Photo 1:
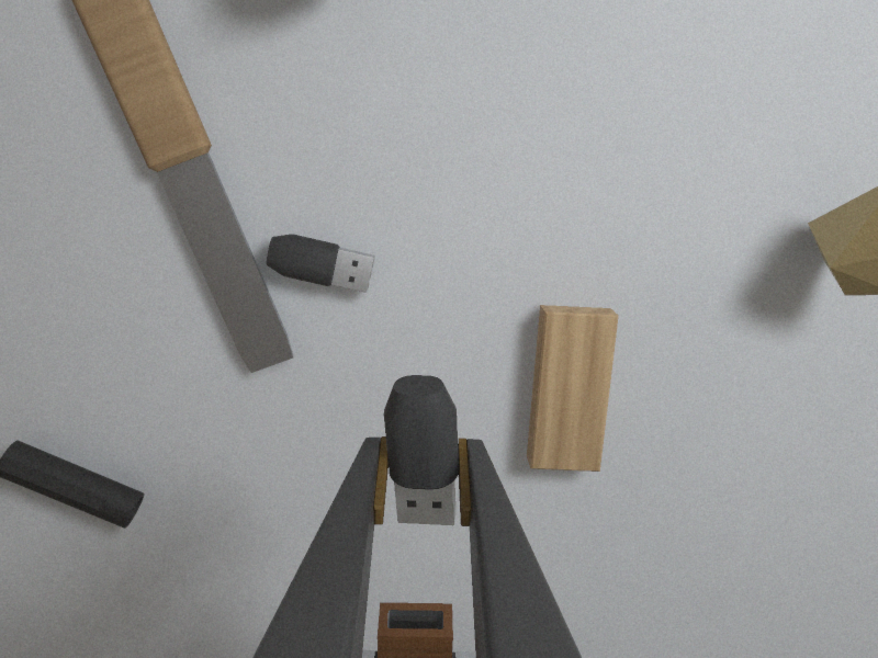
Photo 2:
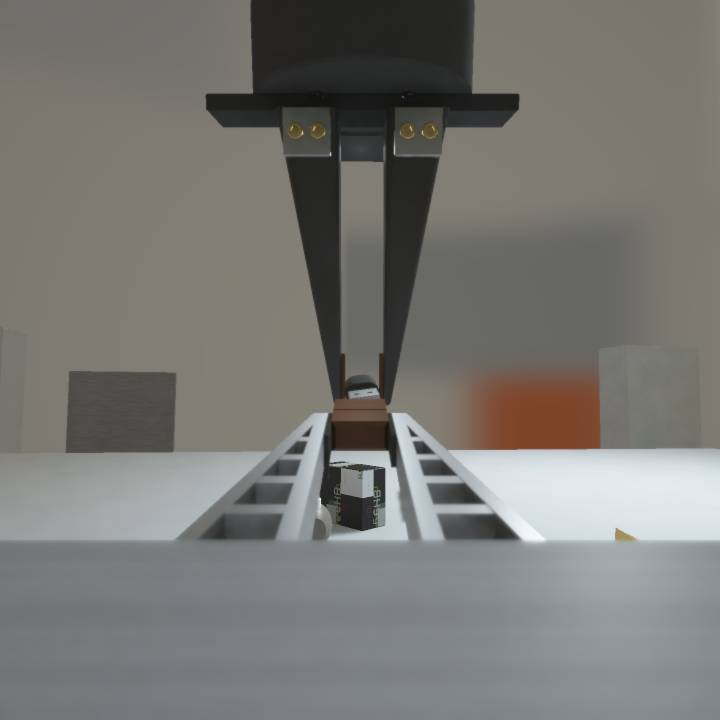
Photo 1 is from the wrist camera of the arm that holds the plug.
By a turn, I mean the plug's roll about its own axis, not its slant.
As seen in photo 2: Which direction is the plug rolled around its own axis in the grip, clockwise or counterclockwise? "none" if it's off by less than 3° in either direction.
counterclockwise

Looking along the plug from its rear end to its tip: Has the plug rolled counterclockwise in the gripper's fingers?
no

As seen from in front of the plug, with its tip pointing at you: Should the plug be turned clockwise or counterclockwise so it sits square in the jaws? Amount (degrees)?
clockwise, 7°

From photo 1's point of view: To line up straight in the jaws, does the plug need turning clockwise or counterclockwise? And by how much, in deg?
counterclockwise, 7°
